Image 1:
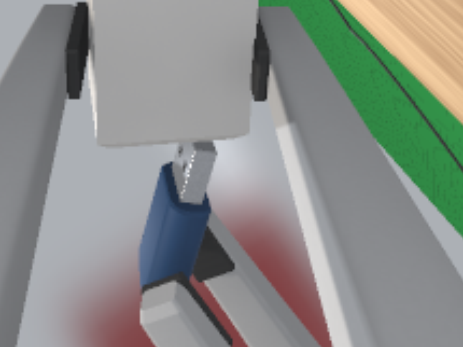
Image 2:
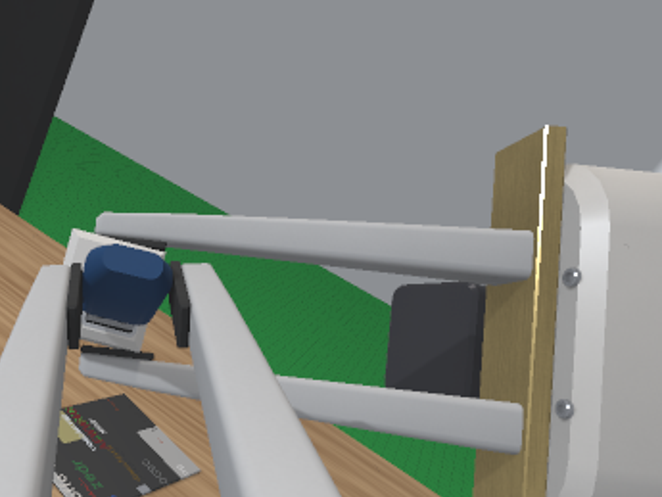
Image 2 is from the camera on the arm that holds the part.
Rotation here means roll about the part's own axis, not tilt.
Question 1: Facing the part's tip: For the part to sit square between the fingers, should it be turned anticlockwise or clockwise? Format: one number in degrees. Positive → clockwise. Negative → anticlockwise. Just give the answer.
13
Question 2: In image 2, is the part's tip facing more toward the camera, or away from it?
Away
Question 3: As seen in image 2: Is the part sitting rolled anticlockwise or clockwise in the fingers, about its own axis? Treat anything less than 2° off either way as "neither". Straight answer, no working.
Clockwise
